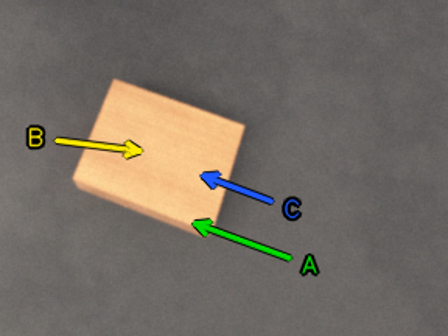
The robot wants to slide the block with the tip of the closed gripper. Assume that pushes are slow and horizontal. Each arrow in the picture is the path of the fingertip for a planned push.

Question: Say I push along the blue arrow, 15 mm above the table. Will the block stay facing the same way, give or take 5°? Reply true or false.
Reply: true

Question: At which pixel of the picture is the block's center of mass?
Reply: (159, 157)

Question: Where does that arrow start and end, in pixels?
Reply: From (271, 201) to (204, 175)
